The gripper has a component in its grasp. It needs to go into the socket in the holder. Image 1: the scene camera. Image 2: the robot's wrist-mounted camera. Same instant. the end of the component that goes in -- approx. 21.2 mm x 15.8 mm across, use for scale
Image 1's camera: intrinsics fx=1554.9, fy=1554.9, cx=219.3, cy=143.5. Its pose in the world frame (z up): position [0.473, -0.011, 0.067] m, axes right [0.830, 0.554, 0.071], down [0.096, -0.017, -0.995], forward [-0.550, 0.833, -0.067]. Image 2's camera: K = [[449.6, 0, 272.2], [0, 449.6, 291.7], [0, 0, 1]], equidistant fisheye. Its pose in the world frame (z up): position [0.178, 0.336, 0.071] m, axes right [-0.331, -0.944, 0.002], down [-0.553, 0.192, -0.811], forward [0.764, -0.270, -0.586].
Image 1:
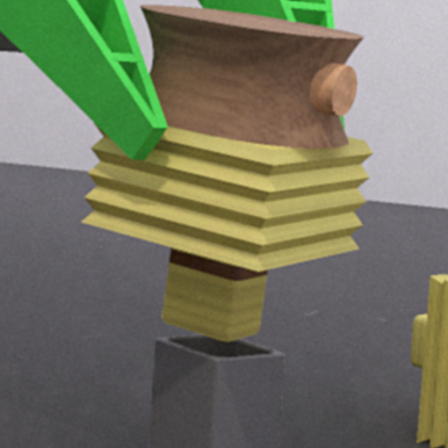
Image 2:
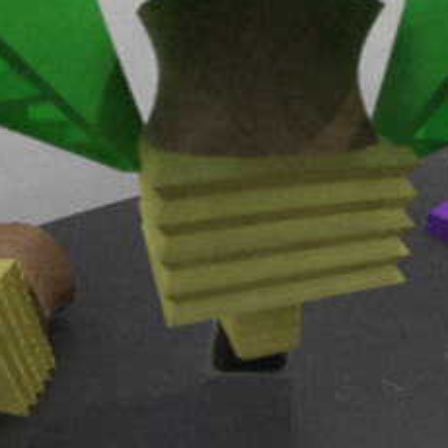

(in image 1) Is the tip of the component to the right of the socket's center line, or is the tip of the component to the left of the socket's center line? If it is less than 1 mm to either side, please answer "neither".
left
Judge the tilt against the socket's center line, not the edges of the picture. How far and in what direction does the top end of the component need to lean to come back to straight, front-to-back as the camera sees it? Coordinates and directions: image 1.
4° away from the camera
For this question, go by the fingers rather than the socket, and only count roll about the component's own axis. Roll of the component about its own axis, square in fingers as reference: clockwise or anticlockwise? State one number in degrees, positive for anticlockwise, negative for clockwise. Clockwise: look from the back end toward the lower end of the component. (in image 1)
20
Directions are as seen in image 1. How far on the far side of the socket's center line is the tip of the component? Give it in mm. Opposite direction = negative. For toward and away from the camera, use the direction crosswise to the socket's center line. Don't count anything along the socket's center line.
0
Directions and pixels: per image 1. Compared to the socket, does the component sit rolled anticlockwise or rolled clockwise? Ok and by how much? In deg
anticlockwise, 20 degrees
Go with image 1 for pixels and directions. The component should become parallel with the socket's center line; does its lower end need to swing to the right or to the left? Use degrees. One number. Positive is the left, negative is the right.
-4
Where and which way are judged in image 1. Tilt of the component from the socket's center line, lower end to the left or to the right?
left
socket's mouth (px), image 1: (219, 345)
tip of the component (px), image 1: (210, 327)
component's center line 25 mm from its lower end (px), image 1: (223, 229)
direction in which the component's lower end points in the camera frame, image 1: [-0.13, 0.98, 0.15]
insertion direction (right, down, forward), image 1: [-0.07, 1.00, 0.07]
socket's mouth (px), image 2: (250, 338)
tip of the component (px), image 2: (256, 331)
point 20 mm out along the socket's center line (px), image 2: (247, 276)
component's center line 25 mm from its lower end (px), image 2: (255, 242)
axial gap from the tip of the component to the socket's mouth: 4 mm
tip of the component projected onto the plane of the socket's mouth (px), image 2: (257, 344)
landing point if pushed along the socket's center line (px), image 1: (208, 344)
